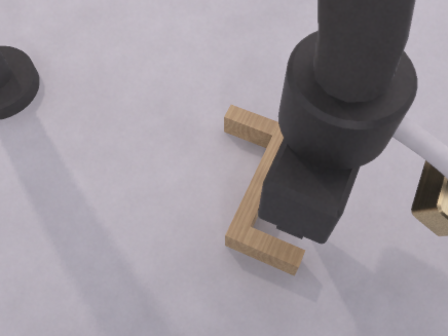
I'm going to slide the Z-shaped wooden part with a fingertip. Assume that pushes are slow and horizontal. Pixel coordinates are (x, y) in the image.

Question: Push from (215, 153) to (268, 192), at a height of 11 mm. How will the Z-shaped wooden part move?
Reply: It slides along with almost no turn.
